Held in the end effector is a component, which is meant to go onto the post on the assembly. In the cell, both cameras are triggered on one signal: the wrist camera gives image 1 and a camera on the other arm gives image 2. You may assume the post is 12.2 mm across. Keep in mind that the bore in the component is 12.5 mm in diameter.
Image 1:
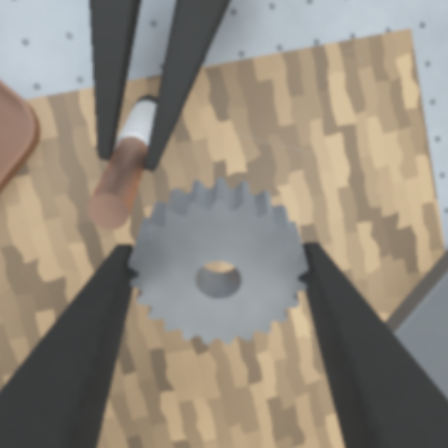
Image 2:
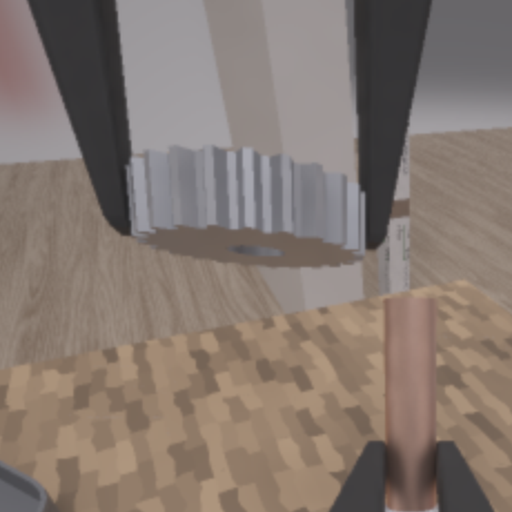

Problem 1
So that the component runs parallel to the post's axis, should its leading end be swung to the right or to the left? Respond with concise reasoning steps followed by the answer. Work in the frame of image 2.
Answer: Leading end at (256, 251)
10 mm back along its center line: (254, 202)
If it were straight, that would be at (252, 202)
The difference has a component of 1.5 px to the right
At about 4.76 px/mm, that's 1.5 / 4.76 = 0.3 mm
Its back end leans asin(0.3 / 10) = 2° that way, so its leading end points to the left
Final answer: right
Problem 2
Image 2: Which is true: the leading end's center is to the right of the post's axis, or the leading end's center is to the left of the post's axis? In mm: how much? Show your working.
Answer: Leading end at (256, 251), post at (410, 299)
Gap along the axis ≈ 10.3 mm
Pushed straight on, it lands at (259, 299)
Its miss has a component of 151.0 px to the left
Scale that way ≈ 4.45 px/mm
Offset = 151.0 / 4.45 = 33.9 mm
Final answer: 33.9 mm left
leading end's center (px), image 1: (219, 254)
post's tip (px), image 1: (108, 212)
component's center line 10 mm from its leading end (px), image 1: (218, 274)
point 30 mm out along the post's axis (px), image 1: (83, 271)
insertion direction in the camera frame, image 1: [-0.04, -0.59, 0.81]
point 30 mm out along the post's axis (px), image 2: (409, 154)
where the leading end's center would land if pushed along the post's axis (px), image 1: (219, 236)
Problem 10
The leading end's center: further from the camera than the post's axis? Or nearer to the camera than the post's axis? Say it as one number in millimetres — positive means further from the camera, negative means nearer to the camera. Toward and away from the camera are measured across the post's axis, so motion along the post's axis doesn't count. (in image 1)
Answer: 0.9
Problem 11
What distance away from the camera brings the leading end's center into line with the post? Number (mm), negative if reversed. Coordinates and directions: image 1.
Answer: -0.9
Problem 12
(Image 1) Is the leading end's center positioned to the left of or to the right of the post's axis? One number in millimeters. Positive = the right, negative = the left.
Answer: 34.2
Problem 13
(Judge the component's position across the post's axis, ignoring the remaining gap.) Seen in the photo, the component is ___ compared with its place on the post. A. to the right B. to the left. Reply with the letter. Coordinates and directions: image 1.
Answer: A
